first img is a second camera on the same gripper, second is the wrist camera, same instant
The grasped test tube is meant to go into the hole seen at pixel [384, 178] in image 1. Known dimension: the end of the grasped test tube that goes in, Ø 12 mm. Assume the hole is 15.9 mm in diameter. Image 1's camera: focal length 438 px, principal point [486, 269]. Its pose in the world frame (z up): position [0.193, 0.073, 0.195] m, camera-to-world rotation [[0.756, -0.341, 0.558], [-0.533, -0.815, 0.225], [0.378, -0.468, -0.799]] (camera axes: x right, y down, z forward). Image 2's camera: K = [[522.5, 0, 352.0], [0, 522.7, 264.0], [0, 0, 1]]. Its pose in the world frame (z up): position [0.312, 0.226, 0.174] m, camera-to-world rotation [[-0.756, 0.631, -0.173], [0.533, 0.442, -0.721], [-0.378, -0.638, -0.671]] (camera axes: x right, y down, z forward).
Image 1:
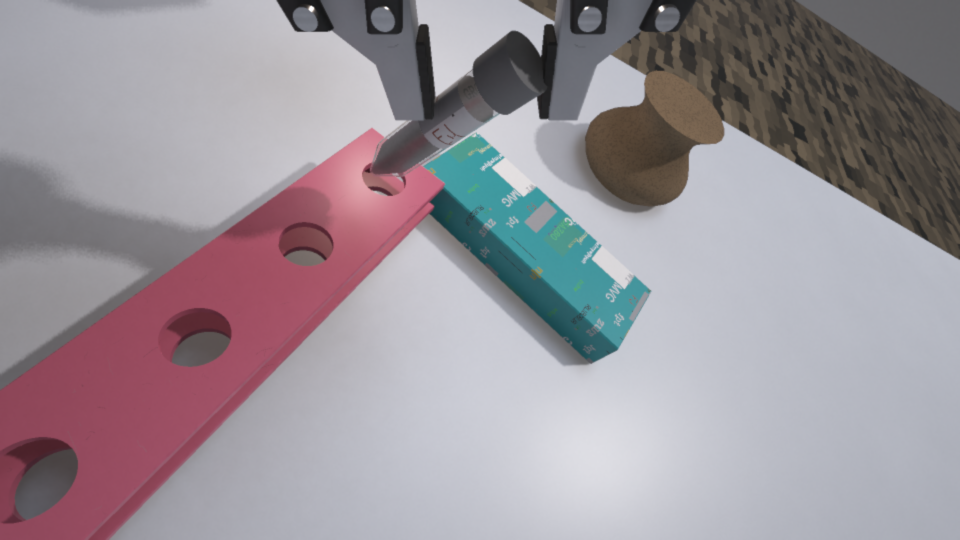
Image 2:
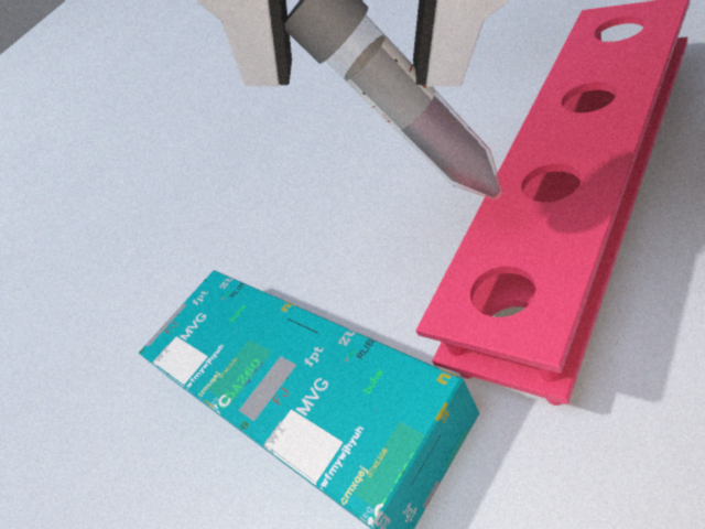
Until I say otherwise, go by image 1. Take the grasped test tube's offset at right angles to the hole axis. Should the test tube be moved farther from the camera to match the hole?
Yes

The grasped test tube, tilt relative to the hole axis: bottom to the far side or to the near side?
far side

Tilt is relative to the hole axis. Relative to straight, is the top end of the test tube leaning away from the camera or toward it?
It leans 6 degrees toward the camera.

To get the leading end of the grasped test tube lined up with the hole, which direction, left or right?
right

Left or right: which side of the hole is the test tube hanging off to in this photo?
left
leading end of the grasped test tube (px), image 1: [374, 171]
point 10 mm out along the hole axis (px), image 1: [390, 159]
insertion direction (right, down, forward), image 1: [-0.38, 0.47, 0.80]
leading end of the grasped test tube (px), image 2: [497, 195]
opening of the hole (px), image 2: [502, 290]
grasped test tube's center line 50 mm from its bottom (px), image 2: [348, 41]
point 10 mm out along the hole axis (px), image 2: [494, 265]
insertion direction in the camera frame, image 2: [0.38, 0.64, 0.67]
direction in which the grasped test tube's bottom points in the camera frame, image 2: [0.71, 0.56, 0.41]
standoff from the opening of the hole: 18 mm
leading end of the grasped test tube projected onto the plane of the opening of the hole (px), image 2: [510, 245]
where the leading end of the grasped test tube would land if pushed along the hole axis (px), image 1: [364, 205]

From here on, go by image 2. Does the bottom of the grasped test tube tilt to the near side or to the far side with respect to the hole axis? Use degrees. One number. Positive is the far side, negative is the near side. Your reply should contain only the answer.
-8
